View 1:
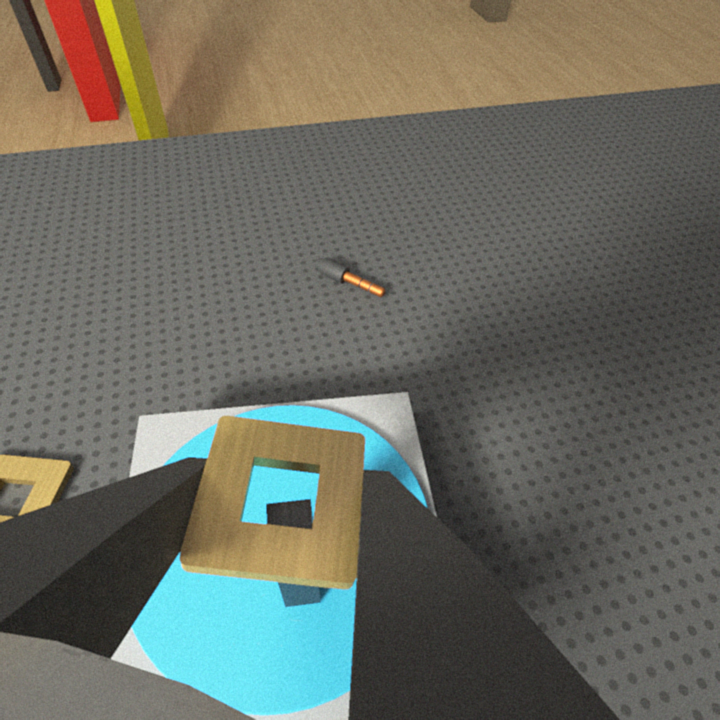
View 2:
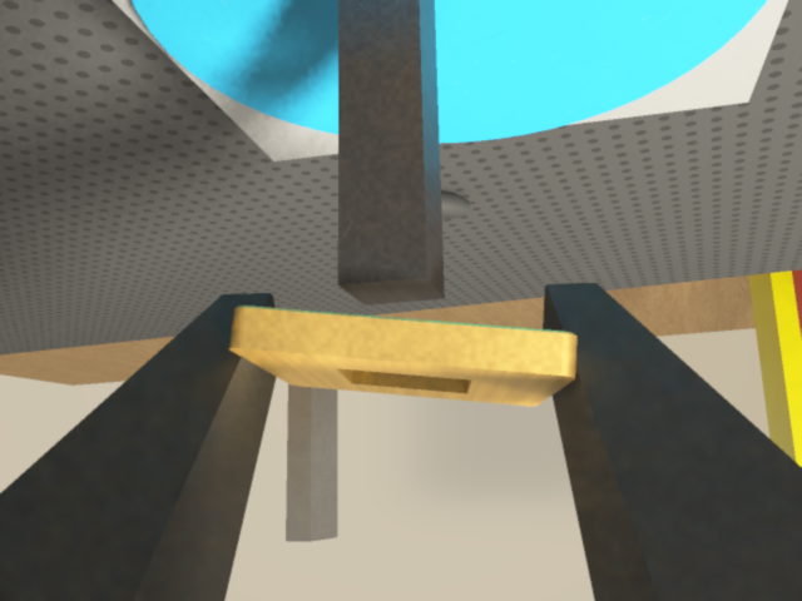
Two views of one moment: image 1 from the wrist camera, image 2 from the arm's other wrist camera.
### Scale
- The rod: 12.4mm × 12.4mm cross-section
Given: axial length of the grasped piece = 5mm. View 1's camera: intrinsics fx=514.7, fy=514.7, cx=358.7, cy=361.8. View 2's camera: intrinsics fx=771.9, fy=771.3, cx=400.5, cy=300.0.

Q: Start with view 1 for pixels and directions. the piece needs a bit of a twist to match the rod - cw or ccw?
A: ccw
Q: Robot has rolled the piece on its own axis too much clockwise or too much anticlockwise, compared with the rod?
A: clockwise
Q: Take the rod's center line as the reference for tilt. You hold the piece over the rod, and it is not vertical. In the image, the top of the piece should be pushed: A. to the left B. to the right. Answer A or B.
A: A
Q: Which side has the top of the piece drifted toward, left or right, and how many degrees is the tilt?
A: Right, 6°
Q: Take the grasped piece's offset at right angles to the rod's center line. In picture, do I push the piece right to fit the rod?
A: Yes
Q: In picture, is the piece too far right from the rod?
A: No
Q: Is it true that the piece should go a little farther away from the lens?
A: No
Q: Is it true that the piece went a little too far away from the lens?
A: Yes
